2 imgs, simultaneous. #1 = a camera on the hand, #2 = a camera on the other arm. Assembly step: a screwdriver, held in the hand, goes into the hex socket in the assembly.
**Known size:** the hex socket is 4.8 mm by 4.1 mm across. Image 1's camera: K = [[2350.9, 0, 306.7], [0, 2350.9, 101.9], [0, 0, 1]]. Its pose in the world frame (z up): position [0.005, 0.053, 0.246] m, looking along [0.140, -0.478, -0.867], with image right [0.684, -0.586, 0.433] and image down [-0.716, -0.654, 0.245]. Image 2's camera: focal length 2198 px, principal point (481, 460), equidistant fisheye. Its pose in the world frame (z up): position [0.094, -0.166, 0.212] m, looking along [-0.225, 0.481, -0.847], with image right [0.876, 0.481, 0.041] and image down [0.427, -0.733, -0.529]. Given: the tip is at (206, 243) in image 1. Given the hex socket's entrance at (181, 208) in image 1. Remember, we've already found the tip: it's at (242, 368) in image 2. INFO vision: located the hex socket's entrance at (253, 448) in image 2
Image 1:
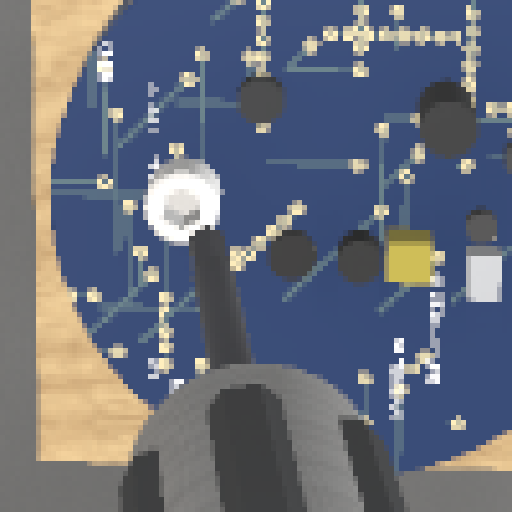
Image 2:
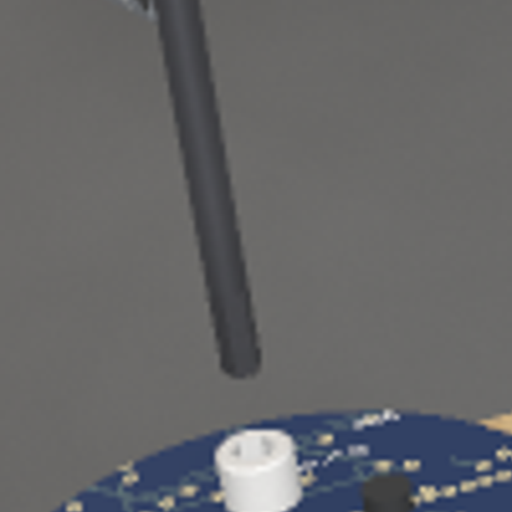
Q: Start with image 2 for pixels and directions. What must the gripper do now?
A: Tilt the screwdriver's back end 6.6 degrees away from the camera, pivoting on its tip. Move the screwdriver 3.3 mm away from the camera. Then guide it straight in.
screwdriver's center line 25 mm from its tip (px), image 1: (224, 330)
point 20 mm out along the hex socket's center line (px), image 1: (169, 270)
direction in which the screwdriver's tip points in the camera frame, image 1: [-0.10, -0.27, 0.96]
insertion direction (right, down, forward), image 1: [0.01, -0.26, 0.96]
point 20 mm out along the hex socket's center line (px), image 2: (220, 277)
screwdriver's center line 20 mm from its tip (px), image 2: (211, 198)
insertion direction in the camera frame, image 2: [0.11, 0.83, 0.54]
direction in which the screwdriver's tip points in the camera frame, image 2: [0.08, 0.77, 0.64]
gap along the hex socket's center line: 11.3 mm
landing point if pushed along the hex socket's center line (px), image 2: (261, 464)
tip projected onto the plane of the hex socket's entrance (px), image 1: (212, 209)

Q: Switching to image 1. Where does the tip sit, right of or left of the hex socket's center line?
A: right

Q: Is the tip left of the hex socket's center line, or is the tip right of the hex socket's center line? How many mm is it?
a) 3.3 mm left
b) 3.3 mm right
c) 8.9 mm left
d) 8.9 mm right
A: b

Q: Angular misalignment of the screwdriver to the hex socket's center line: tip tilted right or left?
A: left
